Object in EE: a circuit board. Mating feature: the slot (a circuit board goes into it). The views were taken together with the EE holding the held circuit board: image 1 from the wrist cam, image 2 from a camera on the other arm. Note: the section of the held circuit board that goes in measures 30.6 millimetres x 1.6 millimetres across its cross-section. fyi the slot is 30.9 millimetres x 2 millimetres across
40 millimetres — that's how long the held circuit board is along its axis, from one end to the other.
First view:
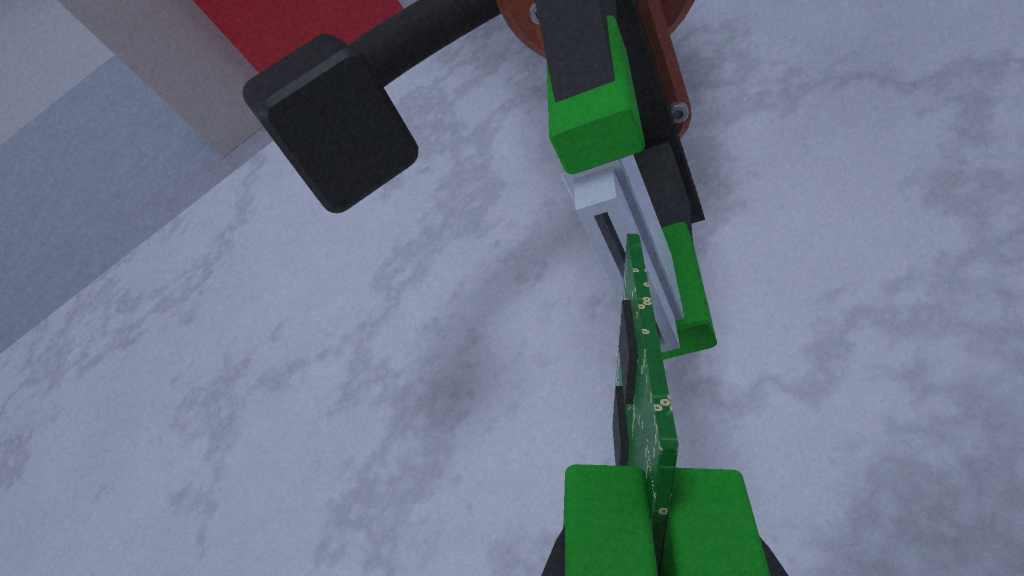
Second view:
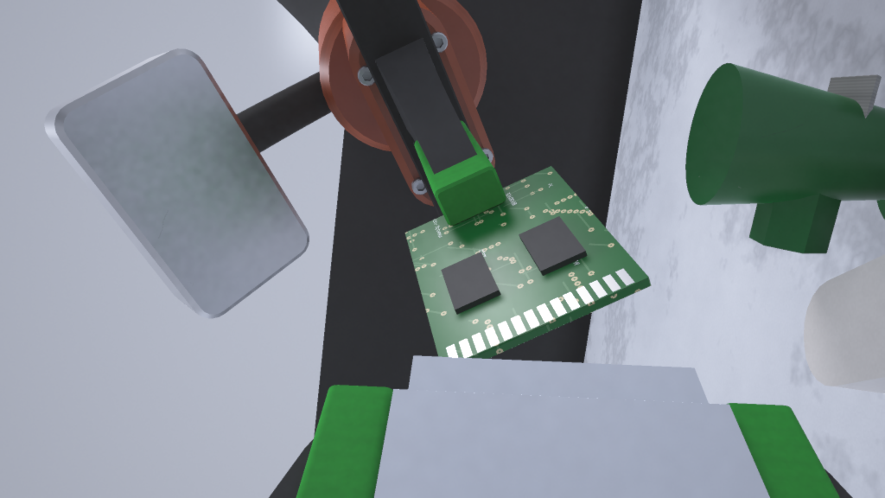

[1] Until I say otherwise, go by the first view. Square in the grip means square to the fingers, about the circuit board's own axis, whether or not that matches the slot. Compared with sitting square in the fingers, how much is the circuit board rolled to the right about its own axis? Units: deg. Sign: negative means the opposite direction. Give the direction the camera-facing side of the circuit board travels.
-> 0

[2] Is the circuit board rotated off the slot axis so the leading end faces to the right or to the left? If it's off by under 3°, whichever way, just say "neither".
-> neither

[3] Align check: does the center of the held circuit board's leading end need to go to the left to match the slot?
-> No

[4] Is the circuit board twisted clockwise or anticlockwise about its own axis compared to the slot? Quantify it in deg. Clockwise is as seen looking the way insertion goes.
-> 22° clockwise

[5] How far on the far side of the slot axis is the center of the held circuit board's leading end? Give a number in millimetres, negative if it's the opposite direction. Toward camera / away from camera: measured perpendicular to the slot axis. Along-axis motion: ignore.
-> 0.4

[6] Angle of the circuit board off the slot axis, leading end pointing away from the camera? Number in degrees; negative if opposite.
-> 14

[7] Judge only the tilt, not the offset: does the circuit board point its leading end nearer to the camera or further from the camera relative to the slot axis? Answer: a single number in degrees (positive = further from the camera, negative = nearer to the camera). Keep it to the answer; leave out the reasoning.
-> 14
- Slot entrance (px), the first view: x=633, y=285
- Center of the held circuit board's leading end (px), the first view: x=625, y=325
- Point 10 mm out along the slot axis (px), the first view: x=640, y=335
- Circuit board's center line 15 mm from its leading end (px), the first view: x=633, y=392
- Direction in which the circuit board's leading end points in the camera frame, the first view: [0.06, -0.53, 0.85]
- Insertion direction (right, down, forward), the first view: [0.01, -0.72, 0.70]
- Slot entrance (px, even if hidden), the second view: x=550, y=378
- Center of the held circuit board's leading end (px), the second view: x=546, y=328
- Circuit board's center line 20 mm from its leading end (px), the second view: x=507, y=255
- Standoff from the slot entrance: 7.5 mm
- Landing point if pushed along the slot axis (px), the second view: x=551, y=367
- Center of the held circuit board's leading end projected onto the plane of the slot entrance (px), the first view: x=620, y=289
